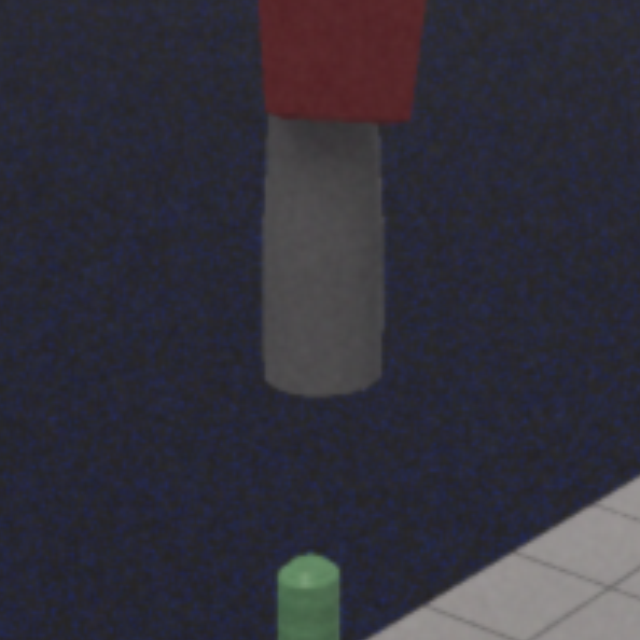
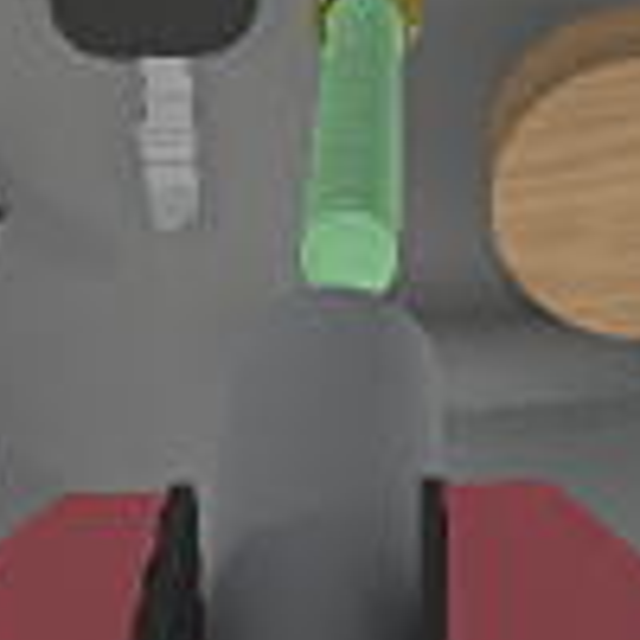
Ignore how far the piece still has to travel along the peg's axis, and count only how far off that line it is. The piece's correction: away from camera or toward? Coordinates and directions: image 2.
Away from the camera.
